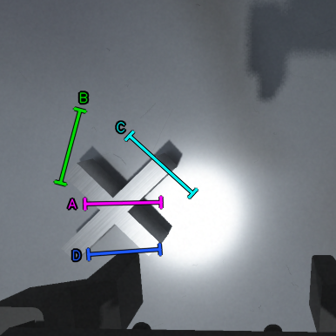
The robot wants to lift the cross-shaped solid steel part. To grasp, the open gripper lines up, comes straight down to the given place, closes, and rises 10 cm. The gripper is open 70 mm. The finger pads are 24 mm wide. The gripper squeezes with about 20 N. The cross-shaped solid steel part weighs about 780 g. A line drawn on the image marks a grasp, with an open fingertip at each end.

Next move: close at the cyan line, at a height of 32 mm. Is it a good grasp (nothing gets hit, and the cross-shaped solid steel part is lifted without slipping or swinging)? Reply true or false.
false
